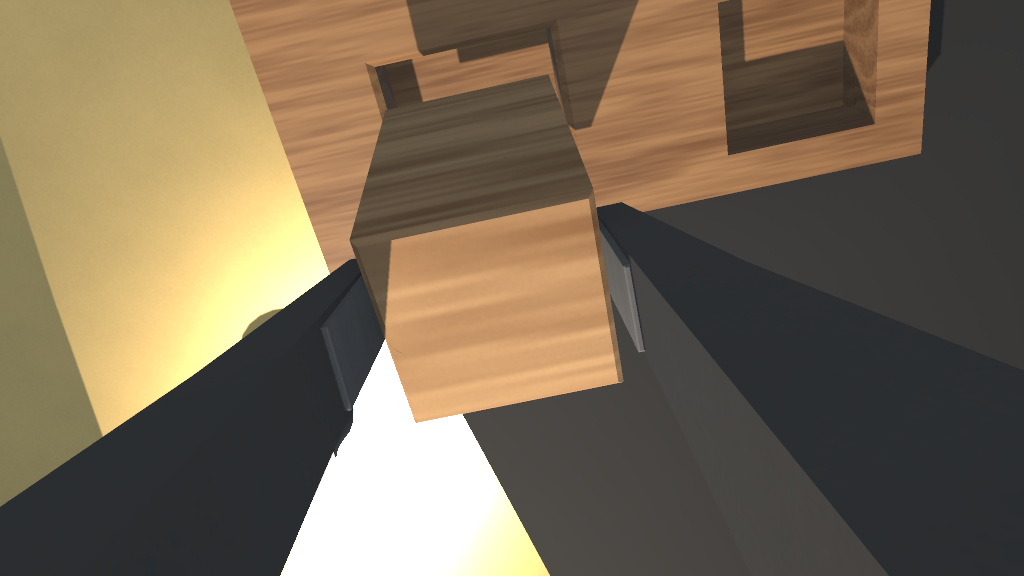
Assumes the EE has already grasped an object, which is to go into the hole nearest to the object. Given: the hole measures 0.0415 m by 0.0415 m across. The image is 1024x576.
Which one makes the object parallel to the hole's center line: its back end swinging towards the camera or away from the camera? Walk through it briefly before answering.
If it were straight, the object would be seen about 19° from end-on
It's seen about 22° from end-on
Its back end leans 22 - 19 = 3° away from the camera, so its tip points towards the camera
Final answer: Towards
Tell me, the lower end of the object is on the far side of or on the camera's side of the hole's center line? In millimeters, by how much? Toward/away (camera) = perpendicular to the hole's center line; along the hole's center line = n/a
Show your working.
Tip at (484, 167), hole at (481, 135)
Gap along the axis ≈ 16.1 mm
Pushed straight in, it lands at (483, 145)
Its miss has a component of 10.2 px away from the camera
Scale that way ≈ 4.02 px/mm
Offset = 10.2 / 4.02 = 2.5 mm
Final answer: 2.5 mm to the far side
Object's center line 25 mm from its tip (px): (488, 215)
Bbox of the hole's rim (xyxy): [374, 28, 579, 229]
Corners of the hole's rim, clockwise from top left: (374, 68), (550, 28), (579, 196), (421, 229)
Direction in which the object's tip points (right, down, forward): [-0.06, -0.51, 0.86]
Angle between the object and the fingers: 16 deg
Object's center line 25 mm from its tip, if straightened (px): (487, 209)
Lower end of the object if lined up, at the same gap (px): (483, 156)
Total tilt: 3 deg
